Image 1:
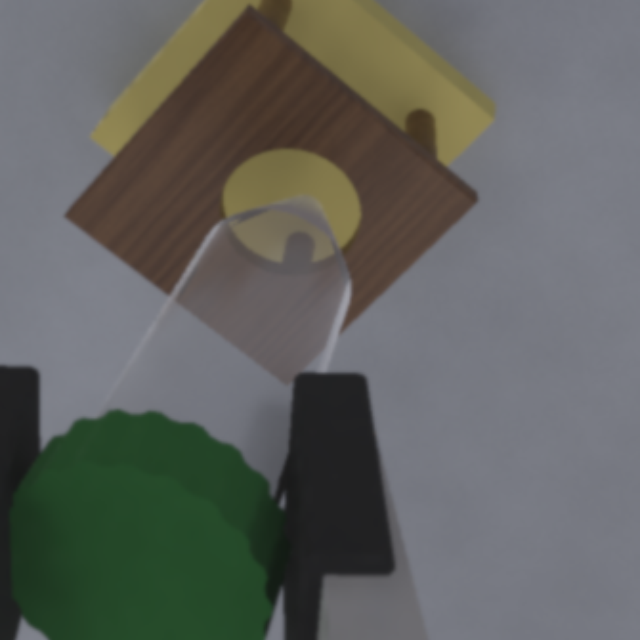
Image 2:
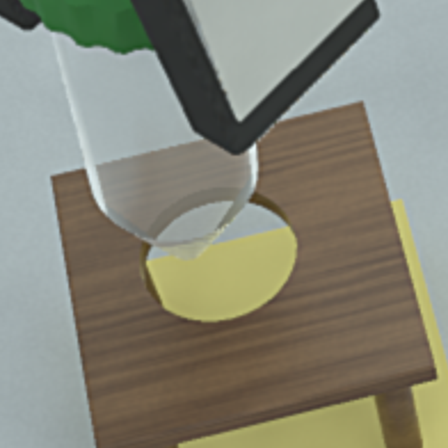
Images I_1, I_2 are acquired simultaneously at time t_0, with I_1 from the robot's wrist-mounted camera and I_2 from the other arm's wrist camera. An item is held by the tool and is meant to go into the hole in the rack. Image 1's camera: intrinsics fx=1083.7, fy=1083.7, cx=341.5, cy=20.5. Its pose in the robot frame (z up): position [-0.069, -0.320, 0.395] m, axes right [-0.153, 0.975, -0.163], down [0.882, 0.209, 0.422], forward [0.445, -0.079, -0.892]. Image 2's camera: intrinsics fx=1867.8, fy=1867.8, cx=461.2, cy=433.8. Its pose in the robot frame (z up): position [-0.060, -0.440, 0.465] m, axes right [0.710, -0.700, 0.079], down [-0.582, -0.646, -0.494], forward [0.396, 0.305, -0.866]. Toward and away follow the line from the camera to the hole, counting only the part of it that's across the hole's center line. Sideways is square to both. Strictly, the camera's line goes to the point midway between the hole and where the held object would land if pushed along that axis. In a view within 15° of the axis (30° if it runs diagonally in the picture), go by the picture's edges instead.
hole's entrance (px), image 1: [290, 213]
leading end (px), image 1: [305, 210]
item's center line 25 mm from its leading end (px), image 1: [255, 316]
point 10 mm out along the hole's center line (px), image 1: [281, 250]
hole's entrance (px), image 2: [217, 252]
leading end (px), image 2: [187, 242]
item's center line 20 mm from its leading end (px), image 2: [171, 155]
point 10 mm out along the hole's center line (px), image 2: [201, 206]
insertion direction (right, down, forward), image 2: [0.07, 0.46, 0.88]
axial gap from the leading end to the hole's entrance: 2.8 mm
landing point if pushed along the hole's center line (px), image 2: [191, 255]
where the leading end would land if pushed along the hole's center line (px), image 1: [307, 200]
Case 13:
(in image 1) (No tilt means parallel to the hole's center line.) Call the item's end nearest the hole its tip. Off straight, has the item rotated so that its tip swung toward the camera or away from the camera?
Toward the camera
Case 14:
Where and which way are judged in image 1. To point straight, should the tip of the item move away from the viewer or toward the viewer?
away
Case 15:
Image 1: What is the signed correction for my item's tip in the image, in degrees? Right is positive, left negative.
-7.6°
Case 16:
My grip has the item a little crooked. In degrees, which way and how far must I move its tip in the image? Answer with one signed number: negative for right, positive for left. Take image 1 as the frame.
7.6°
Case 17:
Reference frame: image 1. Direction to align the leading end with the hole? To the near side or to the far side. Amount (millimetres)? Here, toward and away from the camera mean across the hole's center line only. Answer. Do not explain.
2.6 mm to the far side
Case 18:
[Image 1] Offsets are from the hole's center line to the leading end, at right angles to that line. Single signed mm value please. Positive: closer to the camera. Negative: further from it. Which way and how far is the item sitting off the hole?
2.6
